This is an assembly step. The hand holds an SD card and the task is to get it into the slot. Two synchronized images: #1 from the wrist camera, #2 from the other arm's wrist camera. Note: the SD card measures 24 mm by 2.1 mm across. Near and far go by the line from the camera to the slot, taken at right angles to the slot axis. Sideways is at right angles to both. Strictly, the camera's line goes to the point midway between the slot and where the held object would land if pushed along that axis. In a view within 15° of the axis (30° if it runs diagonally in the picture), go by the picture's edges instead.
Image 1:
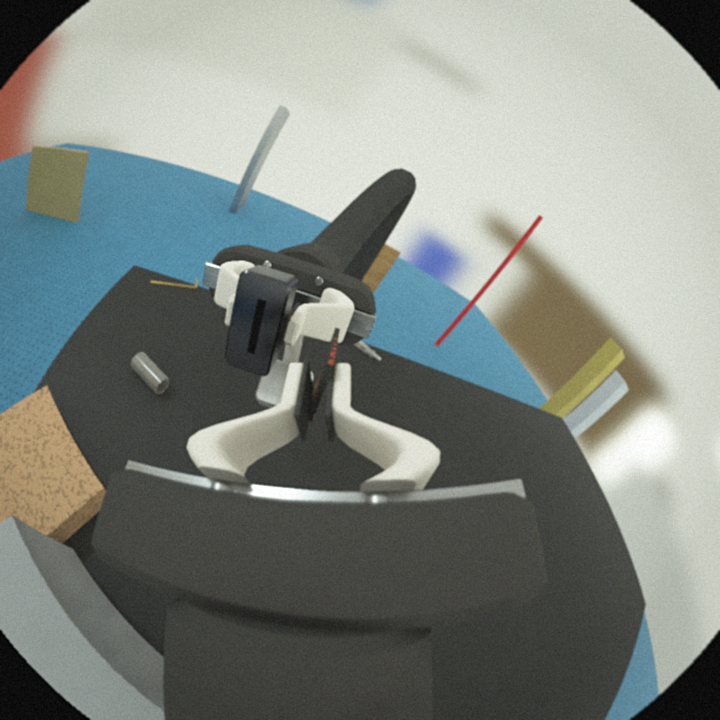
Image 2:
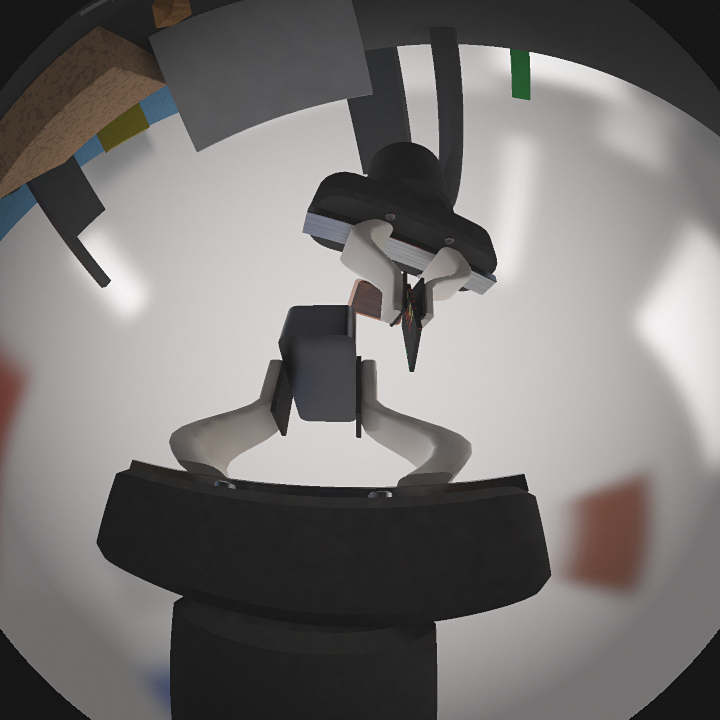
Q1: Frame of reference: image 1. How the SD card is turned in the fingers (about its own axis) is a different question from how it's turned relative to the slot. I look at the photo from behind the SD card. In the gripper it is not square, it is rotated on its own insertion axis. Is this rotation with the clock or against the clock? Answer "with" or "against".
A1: with

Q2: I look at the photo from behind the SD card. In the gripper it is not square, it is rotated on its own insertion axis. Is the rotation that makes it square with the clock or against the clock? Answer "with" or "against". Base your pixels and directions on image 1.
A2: against

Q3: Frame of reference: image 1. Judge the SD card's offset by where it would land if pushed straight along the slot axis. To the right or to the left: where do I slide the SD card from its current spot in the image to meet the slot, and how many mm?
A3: To the left, 32.3 mm

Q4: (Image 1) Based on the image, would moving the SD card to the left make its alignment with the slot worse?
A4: No

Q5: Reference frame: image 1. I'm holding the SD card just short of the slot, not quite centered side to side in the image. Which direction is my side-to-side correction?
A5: Leftward.
